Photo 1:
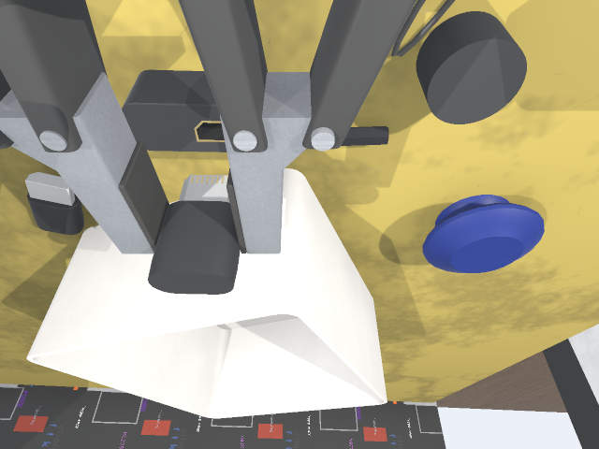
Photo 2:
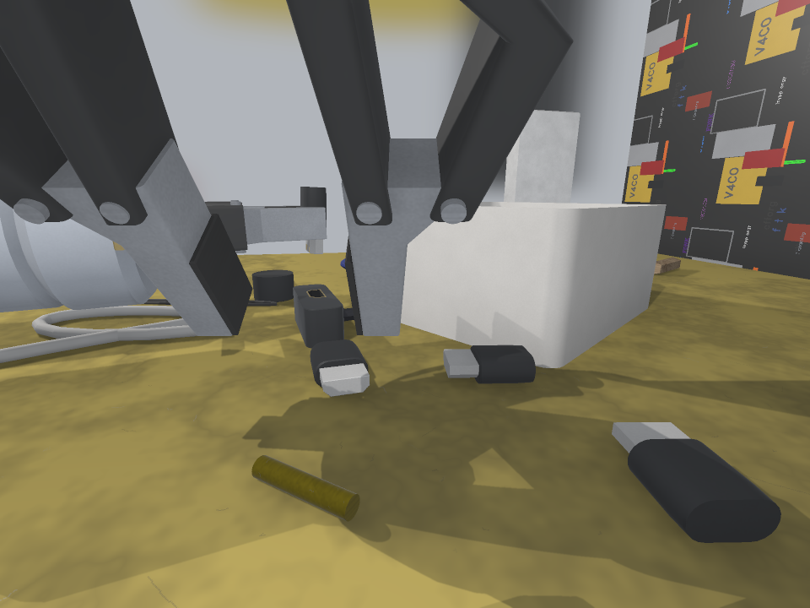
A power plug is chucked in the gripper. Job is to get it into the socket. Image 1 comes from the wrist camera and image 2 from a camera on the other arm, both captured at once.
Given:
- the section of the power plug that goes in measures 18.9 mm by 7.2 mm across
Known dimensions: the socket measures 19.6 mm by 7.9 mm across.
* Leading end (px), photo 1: (213, 181)
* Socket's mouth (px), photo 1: (223, 131)
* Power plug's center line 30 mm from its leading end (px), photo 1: (196, 260)
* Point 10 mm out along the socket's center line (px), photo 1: (219, 149)
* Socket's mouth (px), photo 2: (315, 293)
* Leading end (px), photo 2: (313, 251)
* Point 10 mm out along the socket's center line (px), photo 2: (314, 277)
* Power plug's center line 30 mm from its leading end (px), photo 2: (313, 200)
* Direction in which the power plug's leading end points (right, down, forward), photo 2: [-0.05, 0.96, 0.27]
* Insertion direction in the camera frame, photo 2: [-0.01, 0.96, 0.26]
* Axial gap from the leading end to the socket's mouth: 25.8 mm
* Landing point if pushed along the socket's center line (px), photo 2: (316, 293)
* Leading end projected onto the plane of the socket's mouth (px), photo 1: (223, 132)
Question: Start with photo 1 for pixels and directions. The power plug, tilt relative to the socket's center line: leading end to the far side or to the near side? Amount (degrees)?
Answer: Near side, 2°
